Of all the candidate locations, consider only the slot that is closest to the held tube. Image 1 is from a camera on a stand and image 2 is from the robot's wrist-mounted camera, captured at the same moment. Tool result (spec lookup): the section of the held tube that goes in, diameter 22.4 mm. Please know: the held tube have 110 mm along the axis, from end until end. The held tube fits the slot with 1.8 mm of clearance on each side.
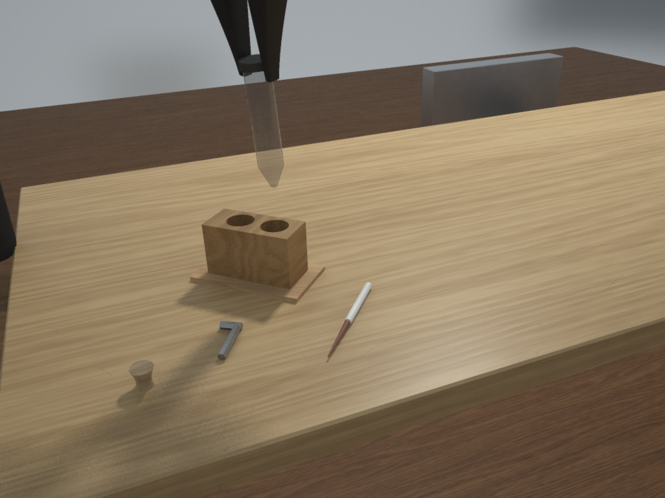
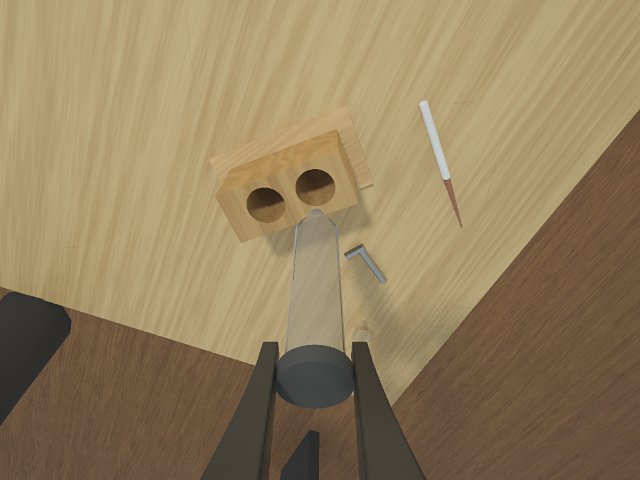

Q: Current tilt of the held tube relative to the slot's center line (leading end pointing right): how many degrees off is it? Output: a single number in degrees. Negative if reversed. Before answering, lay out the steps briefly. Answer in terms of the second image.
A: Leading end at (316, 212)
50 mm back along its center line: (316, 270)
If it were straight, that would be at (314, 262)
The difference has a component of 1.9 px right
At about 2.18 px/mm, that's 1.9 / 2.18 = 0.9 mm
Its back end leans asin(0.9 / 50) = 1° that way, so its leading end points left
Final answer: -1

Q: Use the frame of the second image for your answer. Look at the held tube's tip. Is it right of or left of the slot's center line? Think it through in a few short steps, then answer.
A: Leading end at (316, 212), slot at (315, 188)
Gap along the axis ≈ 38.2 mm
Pushed straight in, it lands at (318, 186)
Its miss has a component of 2.5 px right
Scale that way ≈ 1.55 px/mm
Offset = 2.5 / 1.55 = 1.6 mm
Final answer: right

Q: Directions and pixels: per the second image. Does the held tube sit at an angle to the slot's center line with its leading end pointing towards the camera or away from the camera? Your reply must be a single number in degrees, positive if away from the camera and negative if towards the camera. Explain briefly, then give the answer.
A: If it were straight, the held tube would be seen about 27° from end-on
It's seen about 32° from end-on
Its back end leans 32 - 27 = 5° away from the camera, so its leading end points towards the camera
Final answer: -5
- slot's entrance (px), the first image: (274, 225)
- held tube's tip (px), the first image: (274, 186)
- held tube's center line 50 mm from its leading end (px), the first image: (266, 132)
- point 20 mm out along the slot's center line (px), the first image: (273, 205)
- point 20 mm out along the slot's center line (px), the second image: (314, 201)
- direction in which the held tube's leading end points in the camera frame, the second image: [0.00, -0.59, 0.81]
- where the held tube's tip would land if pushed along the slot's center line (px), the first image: (277, 225)
